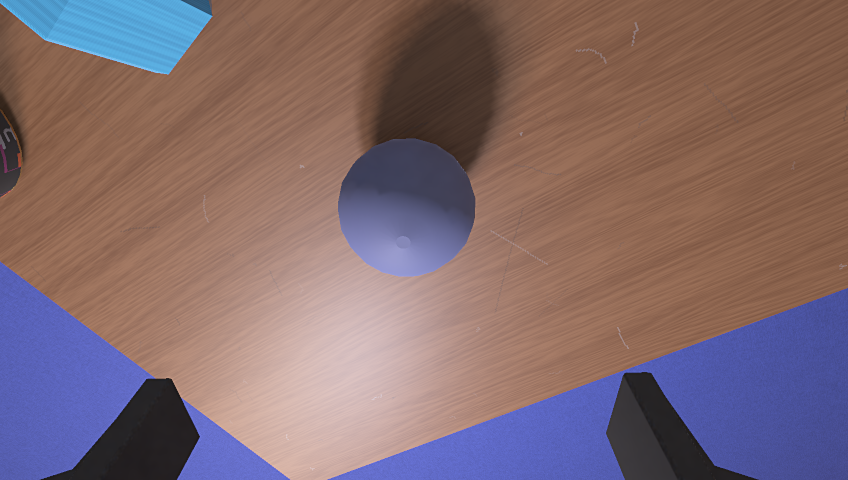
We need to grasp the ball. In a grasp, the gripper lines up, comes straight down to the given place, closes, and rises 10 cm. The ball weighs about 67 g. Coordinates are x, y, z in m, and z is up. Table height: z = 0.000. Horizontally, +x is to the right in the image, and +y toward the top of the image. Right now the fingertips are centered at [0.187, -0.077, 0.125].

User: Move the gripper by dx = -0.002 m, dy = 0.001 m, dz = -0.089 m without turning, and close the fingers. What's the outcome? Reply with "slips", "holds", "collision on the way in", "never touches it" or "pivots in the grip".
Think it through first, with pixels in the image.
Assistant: Open fingertips: [287, 235] and [530, 229]
Their height above the table: 0.036 m
Way in: clear.
The fingers overlap it by 0.024 m from their tips.
Width at the pads: 0.057 m
Once gripped, the pads press on it about 10° from head-on.
Weight: about 67 g
Center of mass: [407, 208], 0.009 m horizontally from the middle of where it's gripped
The pads can hold that.
Answer: holds
